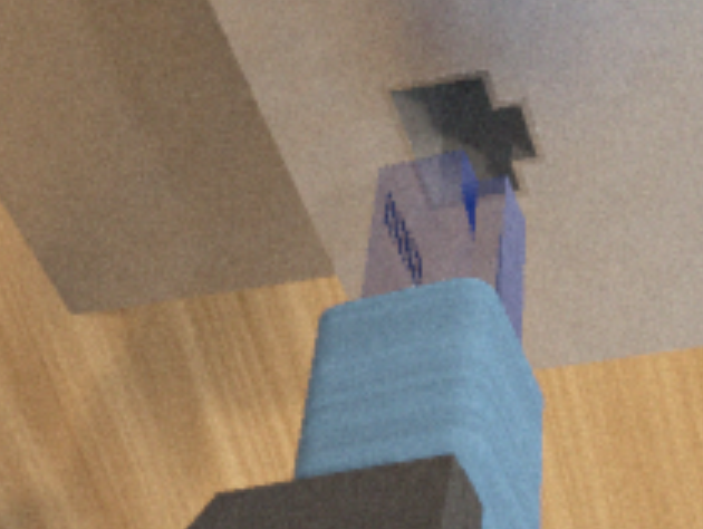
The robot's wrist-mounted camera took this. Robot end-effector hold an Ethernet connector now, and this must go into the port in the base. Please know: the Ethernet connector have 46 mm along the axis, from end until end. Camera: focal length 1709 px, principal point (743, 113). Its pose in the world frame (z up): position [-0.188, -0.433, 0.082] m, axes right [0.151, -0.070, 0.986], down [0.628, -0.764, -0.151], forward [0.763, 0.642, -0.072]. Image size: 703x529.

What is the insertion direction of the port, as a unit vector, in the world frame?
[0.16, 0.99, 0.00]
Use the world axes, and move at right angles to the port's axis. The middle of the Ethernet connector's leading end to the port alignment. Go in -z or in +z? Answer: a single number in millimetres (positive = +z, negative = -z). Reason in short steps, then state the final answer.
Move right ≈ 0.1 mm, along [0.35, -0.06, 0.94]
Move away from the camera ≈ -0.2 mm, along [0.92, -0.15, -0.35]
z: 0.1 × 0.94 + -0.2 × -0.35 = 0.2 mm
Answer: 0.2
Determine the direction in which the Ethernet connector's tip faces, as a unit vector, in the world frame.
[0.19, 0.98, -0.03]
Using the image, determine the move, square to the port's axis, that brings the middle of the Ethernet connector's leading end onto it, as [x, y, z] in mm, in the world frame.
[-0.1, 0.0, 0.2]
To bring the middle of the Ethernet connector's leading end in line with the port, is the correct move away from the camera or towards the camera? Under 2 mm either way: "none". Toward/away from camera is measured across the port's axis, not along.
none
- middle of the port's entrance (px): (457, 142)
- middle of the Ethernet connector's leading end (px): (447, 212)
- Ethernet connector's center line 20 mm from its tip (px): (429, 411)
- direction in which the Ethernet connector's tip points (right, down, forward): [-0.07, -0.62, 0.78]
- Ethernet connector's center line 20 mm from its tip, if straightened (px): (421, 418)
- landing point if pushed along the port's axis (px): (455, 143)
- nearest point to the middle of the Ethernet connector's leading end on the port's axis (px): (448, 210)
